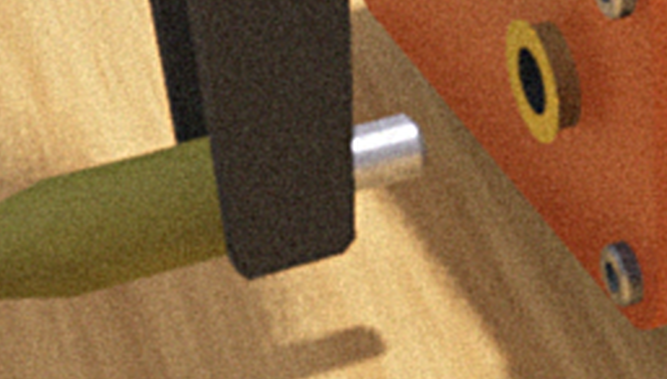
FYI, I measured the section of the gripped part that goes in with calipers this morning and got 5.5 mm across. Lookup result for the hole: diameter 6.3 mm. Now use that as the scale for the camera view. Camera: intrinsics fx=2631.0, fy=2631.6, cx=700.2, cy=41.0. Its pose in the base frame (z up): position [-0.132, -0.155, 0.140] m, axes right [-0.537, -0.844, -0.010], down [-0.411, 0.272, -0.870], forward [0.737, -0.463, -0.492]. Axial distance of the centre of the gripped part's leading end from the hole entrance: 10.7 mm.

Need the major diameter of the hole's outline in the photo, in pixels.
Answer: 72 px
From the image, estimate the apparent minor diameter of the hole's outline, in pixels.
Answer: 24 px
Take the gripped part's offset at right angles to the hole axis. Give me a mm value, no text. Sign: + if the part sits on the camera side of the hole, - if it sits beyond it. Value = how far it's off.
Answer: -1.9
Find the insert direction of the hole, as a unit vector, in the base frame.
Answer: [-0.10, -1.00, 0.00]
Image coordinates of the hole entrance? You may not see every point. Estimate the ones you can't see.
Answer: [532, 81]
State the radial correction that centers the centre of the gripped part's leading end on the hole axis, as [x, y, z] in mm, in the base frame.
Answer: [-0.1, 0.0, 3.3]
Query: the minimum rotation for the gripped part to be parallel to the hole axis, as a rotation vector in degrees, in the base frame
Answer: [0, 0, 0]
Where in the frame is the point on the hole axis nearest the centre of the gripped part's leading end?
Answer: [416, 110]
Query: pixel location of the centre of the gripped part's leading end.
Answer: [418, 142]
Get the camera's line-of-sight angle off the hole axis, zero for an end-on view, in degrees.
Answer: 71°
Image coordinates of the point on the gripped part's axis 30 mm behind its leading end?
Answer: [75, 233]
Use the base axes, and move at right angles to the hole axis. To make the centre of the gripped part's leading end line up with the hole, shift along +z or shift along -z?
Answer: +z
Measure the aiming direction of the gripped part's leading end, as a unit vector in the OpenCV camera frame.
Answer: [0.89, -0.23, 0.40]
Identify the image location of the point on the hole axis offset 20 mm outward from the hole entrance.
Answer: [313, 137]
